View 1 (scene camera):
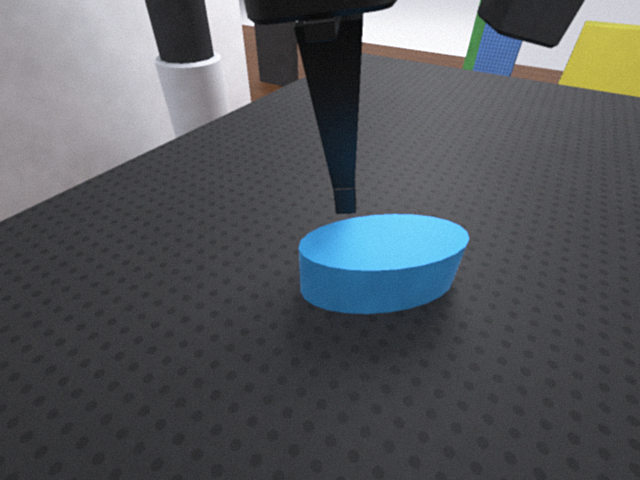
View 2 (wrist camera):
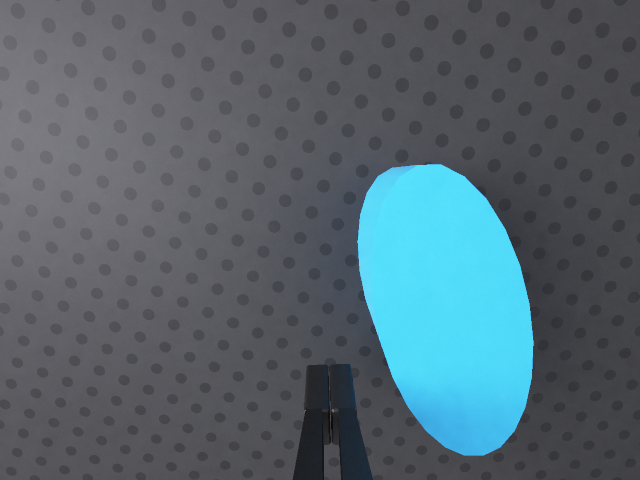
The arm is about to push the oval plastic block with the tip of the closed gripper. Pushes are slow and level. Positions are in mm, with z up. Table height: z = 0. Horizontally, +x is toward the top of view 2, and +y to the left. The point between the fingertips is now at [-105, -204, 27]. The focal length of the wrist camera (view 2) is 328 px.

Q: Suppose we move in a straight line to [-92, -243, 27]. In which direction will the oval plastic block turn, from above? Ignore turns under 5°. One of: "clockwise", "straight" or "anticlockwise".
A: anticlockwise

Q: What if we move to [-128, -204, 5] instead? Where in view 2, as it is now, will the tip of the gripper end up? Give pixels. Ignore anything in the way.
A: [327, 398]
